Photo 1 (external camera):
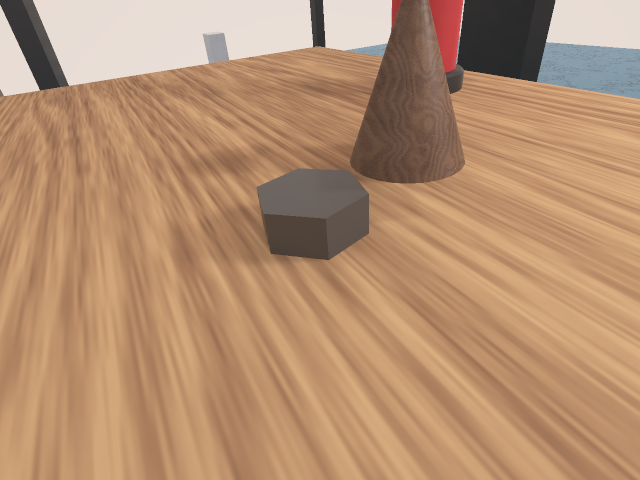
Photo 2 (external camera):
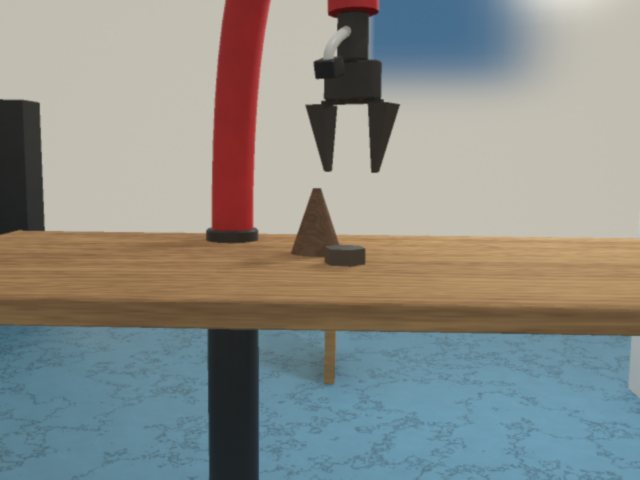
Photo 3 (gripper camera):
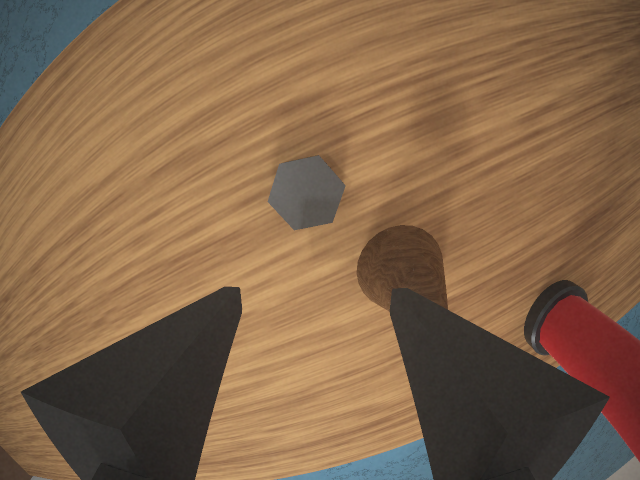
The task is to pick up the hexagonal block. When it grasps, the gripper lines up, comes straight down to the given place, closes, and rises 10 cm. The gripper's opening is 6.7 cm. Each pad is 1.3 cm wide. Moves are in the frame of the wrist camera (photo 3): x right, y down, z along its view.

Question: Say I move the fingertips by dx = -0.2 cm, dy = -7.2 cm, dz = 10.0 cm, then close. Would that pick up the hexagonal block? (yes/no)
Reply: yes

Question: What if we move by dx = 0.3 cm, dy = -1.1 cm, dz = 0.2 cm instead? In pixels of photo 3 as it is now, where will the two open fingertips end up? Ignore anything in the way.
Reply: (248, 273) and (397, 274)

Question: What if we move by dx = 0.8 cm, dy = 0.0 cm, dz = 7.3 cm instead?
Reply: (279, 279) and (377, 279)

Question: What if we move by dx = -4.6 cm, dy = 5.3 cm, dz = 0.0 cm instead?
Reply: (163, 392) and (289, 405)

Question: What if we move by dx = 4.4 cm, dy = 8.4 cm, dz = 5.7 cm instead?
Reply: (333, 402) and (427, 396)

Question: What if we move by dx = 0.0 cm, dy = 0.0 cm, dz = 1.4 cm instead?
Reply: (248, 293) and (384, 294)

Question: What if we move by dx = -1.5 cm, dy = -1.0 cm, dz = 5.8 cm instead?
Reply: (240, 266) and (347, 267)

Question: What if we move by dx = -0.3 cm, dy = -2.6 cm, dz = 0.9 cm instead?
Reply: (239, 240) and (381, 241)

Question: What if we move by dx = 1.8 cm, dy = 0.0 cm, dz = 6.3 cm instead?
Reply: (292, 281) and (395, 281)
